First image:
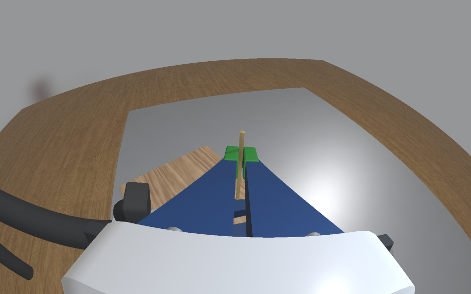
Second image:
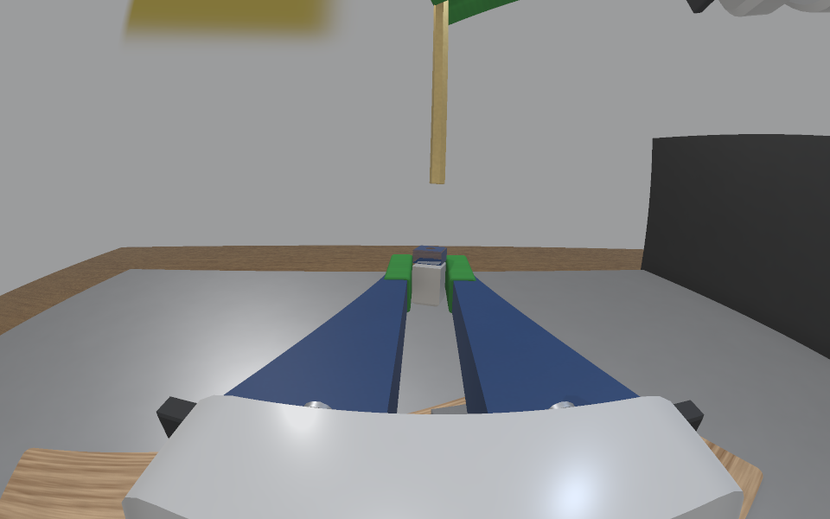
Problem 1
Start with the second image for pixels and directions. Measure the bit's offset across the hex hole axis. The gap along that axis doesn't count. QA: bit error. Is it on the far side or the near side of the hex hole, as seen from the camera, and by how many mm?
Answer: Near side, 57 mm
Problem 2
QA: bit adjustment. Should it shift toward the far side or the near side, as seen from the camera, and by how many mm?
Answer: Far side, 57 mm
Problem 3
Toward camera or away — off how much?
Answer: 57 mm toward the camera.
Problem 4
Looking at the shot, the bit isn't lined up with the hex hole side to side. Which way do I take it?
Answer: Left
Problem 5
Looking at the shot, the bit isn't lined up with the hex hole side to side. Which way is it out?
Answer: Right
